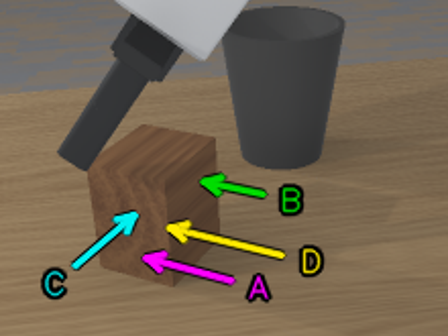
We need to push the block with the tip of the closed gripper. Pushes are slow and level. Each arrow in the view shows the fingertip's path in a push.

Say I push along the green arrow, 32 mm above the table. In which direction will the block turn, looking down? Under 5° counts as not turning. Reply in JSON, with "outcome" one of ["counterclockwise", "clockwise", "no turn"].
{"outcome": "counterclockwise"}
